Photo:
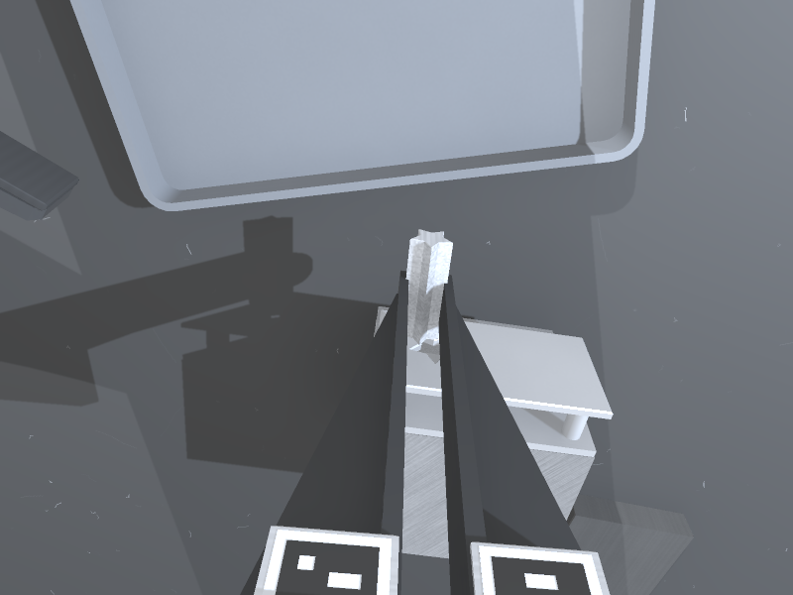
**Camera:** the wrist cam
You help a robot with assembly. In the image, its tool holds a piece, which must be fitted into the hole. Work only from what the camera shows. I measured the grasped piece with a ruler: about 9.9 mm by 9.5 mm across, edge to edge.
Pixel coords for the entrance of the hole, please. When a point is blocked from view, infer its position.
(434, 347)

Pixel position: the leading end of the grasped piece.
(419, 333)

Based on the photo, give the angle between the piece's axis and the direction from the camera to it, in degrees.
55.4°

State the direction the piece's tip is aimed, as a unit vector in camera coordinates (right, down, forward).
[-0.08, 0.85, 0.52]

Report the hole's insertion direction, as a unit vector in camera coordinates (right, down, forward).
[-0.14, 0.84, 0.52]

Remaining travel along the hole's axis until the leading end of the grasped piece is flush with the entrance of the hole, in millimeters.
4.7 mm

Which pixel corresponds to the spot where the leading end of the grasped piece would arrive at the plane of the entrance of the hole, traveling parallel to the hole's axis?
(416, 348)

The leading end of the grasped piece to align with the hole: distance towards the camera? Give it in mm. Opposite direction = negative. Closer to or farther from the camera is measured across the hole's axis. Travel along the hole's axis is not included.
-2.1

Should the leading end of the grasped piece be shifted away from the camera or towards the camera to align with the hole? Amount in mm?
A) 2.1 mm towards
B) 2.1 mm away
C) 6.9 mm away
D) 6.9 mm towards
B

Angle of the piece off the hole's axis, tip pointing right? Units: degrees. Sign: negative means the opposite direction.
+3.5

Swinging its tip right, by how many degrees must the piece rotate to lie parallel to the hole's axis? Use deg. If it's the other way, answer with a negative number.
-3.5

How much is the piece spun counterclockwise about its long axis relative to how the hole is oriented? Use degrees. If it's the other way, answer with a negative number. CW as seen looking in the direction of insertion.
-0.5
